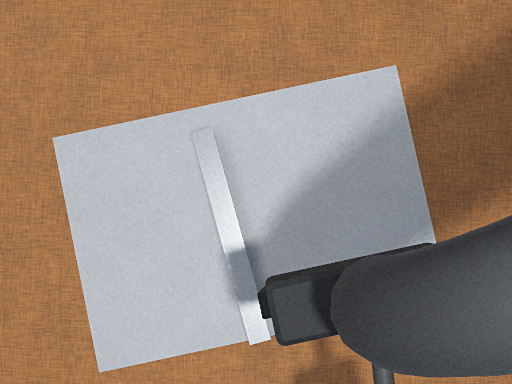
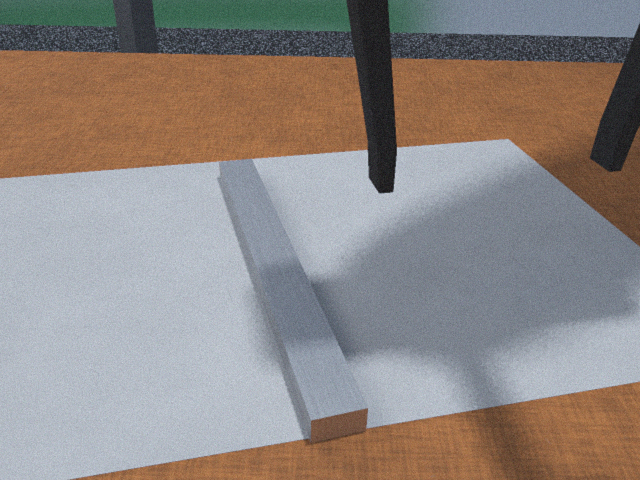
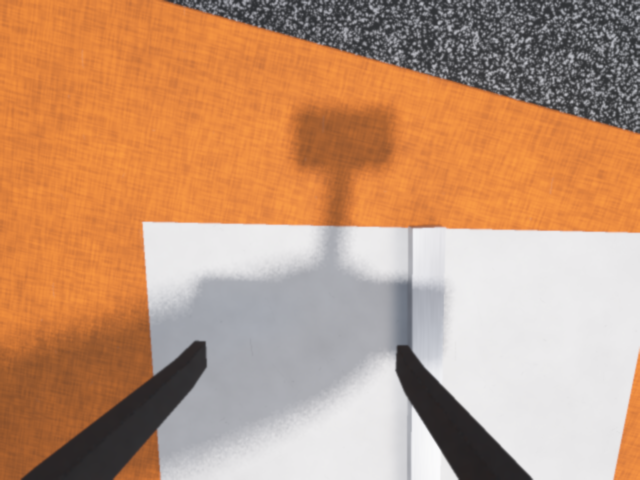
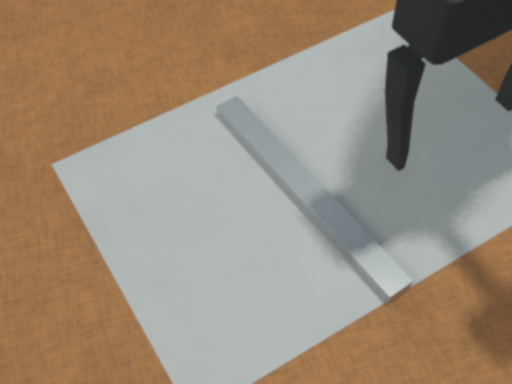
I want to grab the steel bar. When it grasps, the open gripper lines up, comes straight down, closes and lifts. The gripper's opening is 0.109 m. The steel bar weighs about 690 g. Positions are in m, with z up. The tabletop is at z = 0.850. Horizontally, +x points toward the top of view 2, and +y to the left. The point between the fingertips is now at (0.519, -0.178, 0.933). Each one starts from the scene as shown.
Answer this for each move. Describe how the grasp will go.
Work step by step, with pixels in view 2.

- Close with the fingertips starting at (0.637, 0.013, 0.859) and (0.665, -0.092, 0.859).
Open fingertips: (165, 190) and (315, 174)
Their height above the table: 0.009 m
Way in: clear.
The fingers overlap it by 0.005 m from their tips.
Width at the pads: 0.024 m
Once gripped, the pads press on it head-on.
Weight: about 690 g
Center of mass: (272, 260), 0.101 m horizontally from the middle of where it's gripped
That's more twist than the pads can resist.
Answer: It swings in the fingers, since they grip too far from its center of mass.

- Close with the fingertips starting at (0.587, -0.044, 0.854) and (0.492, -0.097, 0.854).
Open fingertips: (238, 234) and (322, 334)
Their height above the table: 0.004 m
Way in: a finger hits the steel bar at (309, 325).
Answer: A finger hits the steel bar on the way in.

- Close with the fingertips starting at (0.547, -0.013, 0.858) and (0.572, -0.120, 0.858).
Open fingertips: (178, 264) and (359, 244)
Their height above the table: 0.008 m
Way in: clear.
The fingers overlap it by 0.006 m from their tips.
Width at the pads: 0.025 m
Once gripped, the pads press on it head-on.
Weight: about 690 g
Center of mass: (272, 260), 0.005 m horizontally from the middle of where it's gripped
The pads can hold that.
Answer: It's held firmly, and lifts cleanly.
